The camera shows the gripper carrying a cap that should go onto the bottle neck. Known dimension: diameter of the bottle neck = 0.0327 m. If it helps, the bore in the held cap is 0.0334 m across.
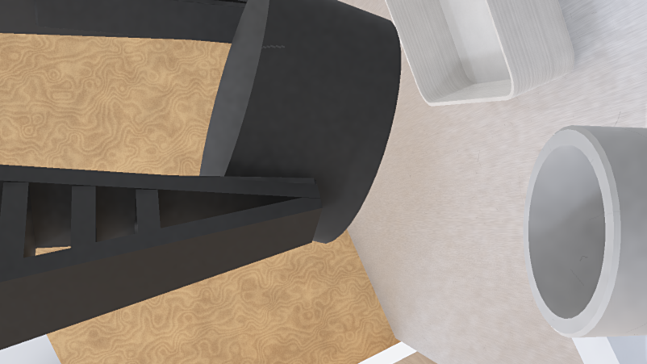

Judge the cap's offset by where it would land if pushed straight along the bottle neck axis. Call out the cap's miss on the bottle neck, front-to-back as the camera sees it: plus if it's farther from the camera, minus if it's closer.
+13.0 mm

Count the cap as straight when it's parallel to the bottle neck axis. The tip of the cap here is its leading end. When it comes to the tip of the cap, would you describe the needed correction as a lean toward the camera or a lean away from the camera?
Toward

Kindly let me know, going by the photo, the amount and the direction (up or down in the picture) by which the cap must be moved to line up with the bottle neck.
Down, 15.0 mm

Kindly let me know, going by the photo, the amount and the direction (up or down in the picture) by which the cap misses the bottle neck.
Up, 15.0 mm

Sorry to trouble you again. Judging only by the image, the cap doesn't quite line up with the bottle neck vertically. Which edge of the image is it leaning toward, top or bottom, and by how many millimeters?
Top, 15.0 mm

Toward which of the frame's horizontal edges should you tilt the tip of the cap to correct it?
Toward the top edge

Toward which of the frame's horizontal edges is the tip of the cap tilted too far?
Toward the bottom edge

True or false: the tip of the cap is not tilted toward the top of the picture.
True
